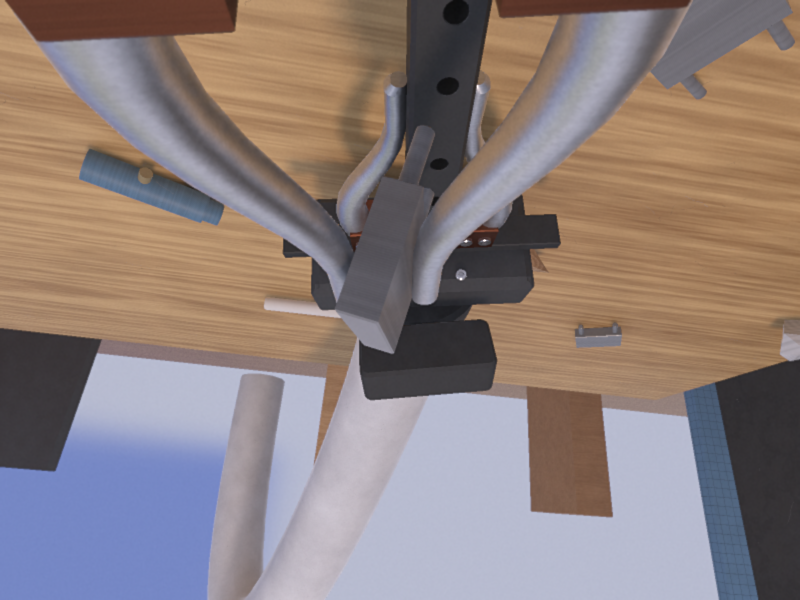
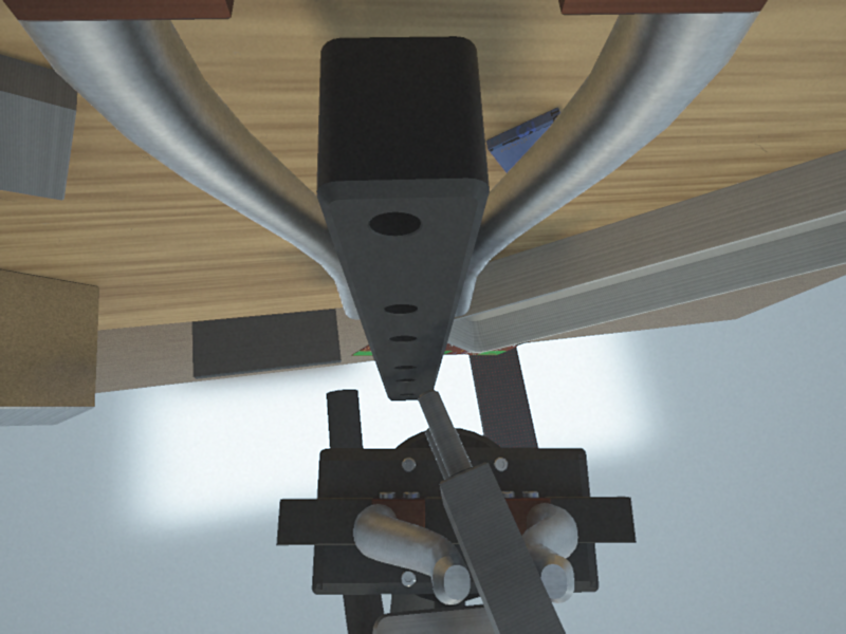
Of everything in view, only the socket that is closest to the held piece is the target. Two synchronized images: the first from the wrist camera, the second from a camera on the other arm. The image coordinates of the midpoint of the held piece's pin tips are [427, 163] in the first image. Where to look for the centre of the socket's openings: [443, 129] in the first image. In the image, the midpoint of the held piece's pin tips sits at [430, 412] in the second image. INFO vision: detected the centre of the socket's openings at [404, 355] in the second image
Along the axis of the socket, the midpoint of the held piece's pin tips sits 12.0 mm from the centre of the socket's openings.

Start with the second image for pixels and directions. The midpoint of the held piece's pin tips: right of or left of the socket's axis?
right
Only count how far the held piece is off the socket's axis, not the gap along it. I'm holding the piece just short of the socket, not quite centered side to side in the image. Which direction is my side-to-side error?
Rightward.
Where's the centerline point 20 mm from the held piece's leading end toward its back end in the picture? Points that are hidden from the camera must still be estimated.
[470, 506]
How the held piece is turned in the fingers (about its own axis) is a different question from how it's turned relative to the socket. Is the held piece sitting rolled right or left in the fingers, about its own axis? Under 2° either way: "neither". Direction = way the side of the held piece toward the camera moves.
left
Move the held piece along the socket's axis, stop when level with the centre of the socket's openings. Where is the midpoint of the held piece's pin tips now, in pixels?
[427, 356]
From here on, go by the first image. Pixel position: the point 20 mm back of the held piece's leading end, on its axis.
[402, 236]
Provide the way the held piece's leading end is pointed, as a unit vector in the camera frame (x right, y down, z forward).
[0.30, -0.93, 0.23]
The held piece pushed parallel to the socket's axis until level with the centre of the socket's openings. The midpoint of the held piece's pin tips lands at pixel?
[424, 126]
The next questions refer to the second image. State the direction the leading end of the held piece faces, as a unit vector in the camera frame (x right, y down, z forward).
[-0.38, -0.83, 0.42]
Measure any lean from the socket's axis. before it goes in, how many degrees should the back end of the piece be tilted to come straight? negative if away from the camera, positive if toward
-9°
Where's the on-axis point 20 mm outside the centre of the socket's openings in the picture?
[407, 452]
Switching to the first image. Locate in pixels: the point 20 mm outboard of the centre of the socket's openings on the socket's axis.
[449, 193]
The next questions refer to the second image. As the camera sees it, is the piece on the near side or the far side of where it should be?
the far side
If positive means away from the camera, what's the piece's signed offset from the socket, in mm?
+1.6 mm
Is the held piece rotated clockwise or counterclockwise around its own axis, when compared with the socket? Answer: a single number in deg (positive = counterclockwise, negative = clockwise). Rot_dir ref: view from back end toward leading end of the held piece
2
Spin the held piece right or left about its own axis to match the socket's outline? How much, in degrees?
right, 2°
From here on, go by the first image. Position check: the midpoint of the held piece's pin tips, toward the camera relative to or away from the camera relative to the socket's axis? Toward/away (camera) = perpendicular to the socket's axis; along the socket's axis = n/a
toward
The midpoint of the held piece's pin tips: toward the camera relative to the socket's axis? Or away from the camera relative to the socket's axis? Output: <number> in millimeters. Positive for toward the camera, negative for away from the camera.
2.1
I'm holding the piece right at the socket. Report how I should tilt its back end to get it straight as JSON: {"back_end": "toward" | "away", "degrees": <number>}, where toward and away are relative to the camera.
{"back_end": "toward", "degrees": 7}
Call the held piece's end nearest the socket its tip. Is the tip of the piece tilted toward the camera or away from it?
toward
